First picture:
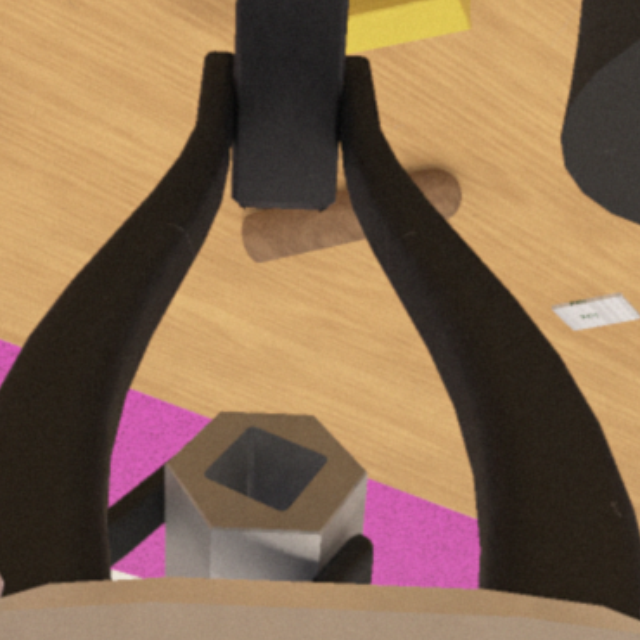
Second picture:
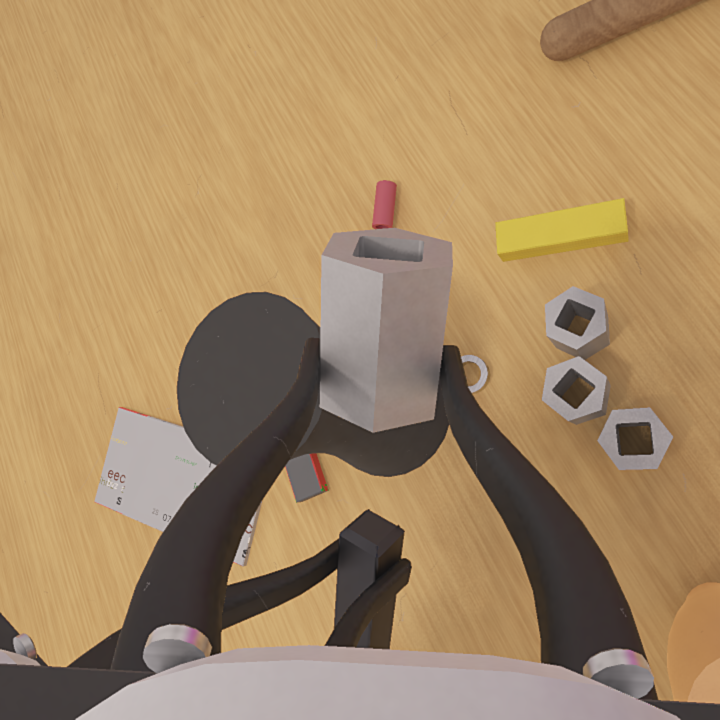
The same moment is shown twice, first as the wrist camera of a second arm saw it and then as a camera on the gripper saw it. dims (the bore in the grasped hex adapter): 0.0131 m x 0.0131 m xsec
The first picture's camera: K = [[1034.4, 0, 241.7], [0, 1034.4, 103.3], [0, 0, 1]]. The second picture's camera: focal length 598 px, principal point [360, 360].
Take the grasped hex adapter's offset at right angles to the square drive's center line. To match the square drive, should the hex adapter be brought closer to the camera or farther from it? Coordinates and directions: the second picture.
Farther
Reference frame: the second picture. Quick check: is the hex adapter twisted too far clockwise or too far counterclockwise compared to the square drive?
counterclockwise
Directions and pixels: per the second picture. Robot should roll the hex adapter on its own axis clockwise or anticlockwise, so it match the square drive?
clockwise
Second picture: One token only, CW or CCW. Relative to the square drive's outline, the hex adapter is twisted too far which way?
CCW
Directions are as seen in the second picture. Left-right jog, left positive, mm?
-1.3 mm
